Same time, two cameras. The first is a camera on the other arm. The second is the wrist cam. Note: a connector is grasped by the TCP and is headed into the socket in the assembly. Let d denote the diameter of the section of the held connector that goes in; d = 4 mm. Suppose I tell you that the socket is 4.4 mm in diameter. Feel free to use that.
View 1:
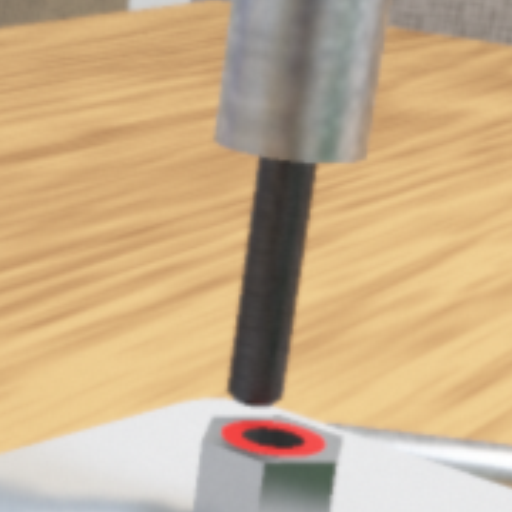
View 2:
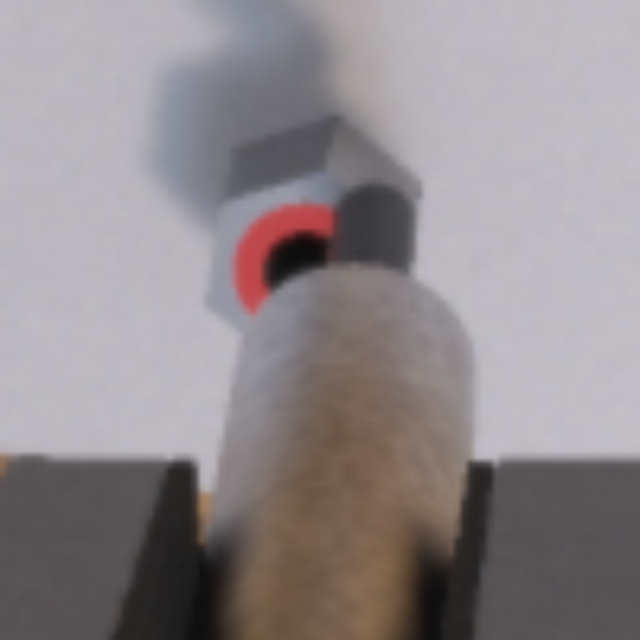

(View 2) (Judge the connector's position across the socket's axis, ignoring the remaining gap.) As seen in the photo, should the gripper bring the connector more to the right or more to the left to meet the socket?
It should bring it more to the left.

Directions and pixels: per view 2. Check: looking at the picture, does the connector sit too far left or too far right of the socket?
Too far right

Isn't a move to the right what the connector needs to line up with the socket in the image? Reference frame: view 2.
No

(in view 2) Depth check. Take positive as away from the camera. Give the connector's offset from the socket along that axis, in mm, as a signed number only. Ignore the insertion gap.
-4

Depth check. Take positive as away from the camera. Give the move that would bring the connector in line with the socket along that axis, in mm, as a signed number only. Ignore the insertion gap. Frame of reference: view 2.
+4
